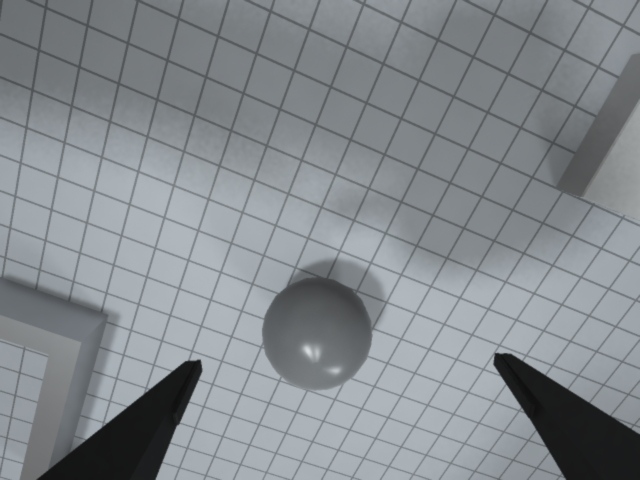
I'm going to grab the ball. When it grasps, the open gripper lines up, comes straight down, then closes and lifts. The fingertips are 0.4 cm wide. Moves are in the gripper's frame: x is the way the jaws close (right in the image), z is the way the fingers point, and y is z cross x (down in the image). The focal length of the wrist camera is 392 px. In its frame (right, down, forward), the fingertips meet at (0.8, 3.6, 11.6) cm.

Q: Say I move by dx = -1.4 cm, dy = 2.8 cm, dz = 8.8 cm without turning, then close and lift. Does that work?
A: No
